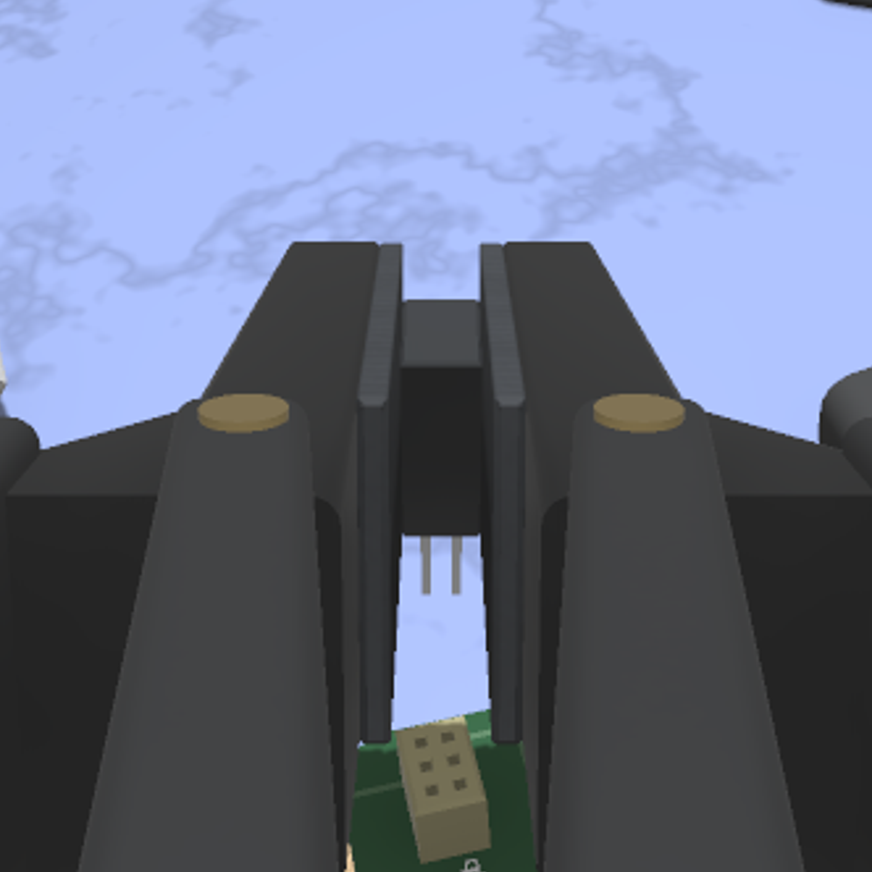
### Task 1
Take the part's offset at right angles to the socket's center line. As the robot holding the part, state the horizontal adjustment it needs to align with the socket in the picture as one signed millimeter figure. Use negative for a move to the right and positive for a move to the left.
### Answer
+1.9 mm
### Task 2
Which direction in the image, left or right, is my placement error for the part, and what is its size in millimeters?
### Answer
Right, 1.9 mm
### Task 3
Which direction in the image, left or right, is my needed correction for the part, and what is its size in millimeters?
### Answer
Left, 1.9 mm
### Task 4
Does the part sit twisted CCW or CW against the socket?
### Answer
It sits twisted 12.1° CW.
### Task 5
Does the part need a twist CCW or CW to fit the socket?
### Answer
It needs a 12.1° twist CCW.
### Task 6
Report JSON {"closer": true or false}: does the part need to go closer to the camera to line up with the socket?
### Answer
{"closer": true}
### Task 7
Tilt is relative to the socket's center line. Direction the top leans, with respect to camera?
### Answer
Away from the camera.
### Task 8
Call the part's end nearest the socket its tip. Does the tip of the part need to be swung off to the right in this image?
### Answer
Yes.
